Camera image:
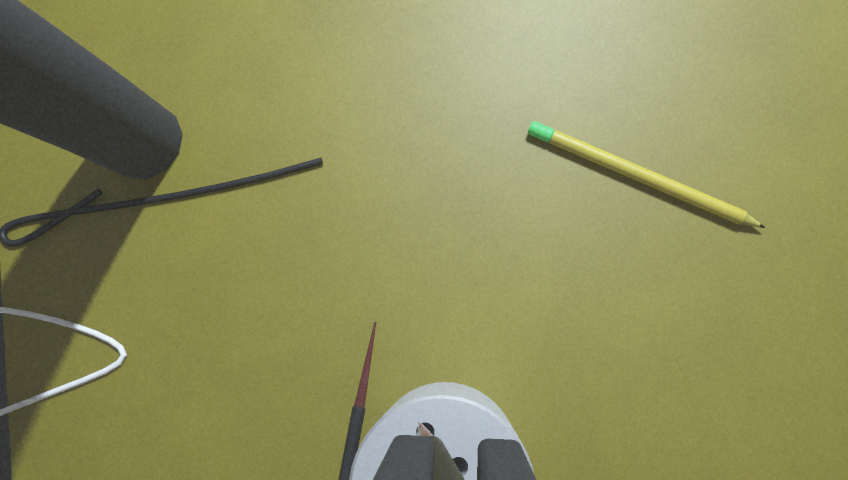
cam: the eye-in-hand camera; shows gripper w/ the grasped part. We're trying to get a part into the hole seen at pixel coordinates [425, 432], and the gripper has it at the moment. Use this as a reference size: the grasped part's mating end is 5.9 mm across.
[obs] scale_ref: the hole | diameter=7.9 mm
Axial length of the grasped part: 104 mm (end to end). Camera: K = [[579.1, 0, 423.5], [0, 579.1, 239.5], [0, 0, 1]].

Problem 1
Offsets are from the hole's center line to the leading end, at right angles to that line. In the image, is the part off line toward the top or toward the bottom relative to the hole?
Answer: Toward the top
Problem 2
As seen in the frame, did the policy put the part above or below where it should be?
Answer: Above
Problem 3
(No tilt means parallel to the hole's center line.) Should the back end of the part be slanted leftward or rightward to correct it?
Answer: It should be slanted leftward.
